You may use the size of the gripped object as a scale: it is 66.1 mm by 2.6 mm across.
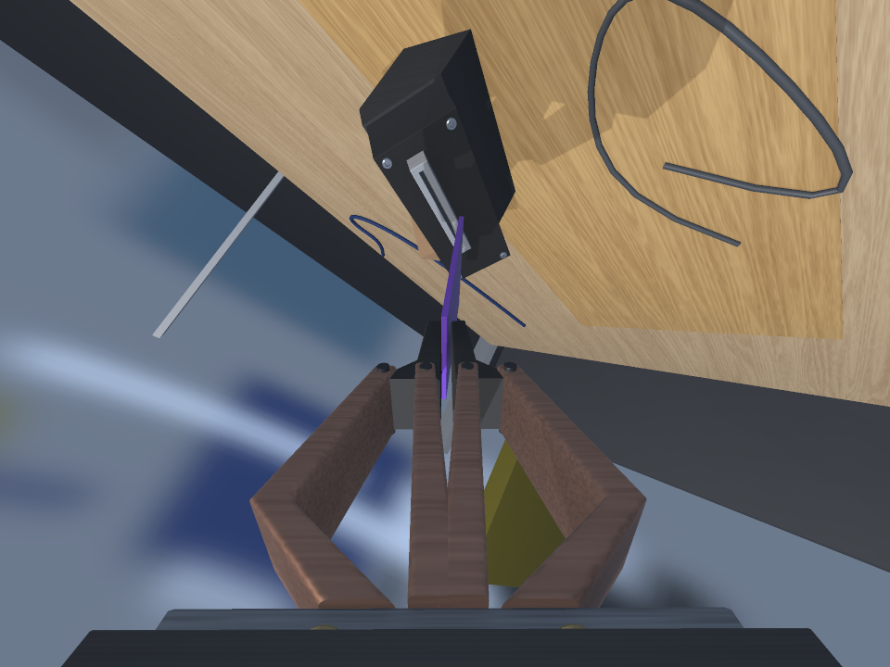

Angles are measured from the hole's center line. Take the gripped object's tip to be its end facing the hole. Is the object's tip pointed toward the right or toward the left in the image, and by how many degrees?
Toward the right, 17°

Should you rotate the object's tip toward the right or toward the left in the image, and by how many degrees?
Toward the left, 17°

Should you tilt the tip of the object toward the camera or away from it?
toward

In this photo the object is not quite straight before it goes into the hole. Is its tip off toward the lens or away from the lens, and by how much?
Away from the lens, 13°

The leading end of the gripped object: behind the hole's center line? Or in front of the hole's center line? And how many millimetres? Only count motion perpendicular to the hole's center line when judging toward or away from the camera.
behind, 15 mm

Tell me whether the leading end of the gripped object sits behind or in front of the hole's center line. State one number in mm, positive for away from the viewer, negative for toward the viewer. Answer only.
+15

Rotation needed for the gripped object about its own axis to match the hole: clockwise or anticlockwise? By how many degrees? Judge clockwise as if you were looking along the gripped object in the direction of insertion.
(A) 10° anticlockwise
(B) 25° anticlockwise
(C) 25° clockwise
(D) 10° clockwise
B

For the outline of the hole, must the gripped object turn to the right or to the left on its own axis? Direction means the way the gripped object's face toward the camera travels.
left

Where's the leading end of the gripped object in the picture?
(459, 264)

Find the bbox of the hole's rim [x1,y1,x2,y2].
[419, 170, 465, 249]

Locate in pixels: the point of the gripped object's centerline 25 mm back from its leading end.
(455, 291)

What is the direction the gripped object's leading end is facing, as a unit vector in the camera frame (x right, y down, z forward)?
[0.12, -0.75, 0.64]

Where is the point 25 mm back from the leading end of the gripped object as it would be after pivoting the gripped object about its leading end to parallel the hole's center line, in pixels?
(470, 293)

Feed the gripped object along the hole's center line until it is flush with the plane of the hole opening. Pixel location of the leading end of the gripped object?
(447, 233)
